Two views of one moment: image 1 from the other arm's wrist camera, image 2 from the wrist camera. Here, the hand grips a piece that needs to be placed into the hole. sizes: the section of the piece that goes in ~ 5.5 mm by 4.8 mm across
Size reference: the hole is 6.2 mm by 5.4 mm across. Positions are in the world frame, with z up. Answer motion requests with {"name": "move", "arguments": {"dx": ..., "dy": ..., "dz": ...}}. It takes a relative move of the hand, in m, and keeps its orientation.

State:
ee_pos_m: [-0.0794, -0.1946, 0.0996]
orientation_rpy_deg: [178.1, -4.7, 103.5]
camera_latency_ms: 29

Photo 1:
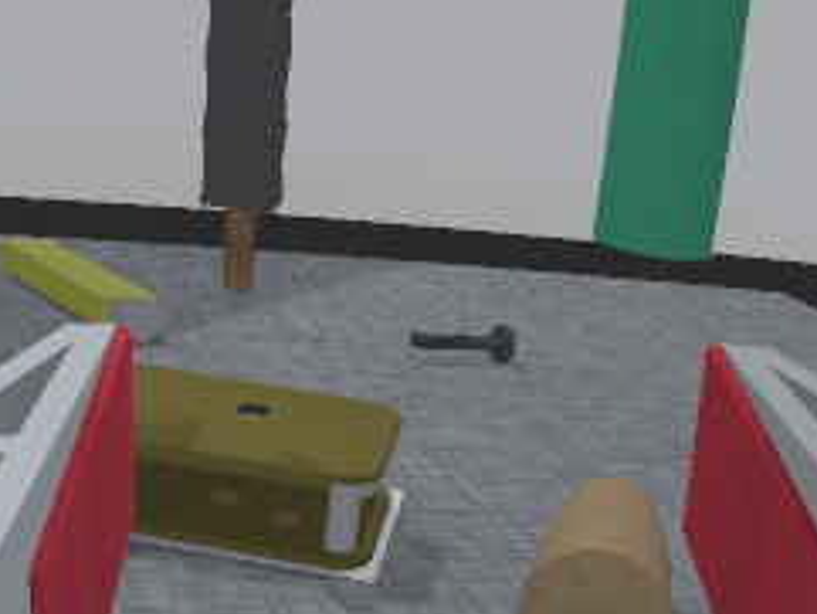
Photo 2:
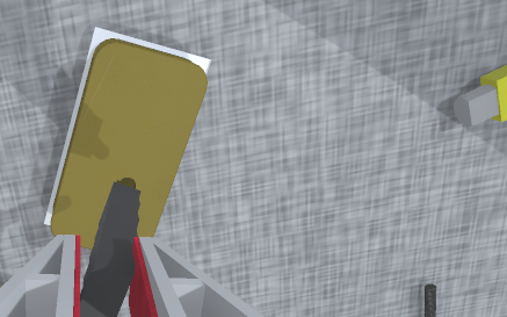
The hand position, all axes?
[-0.0794, -0.1946, 0.0996]
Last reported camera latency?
29 ms
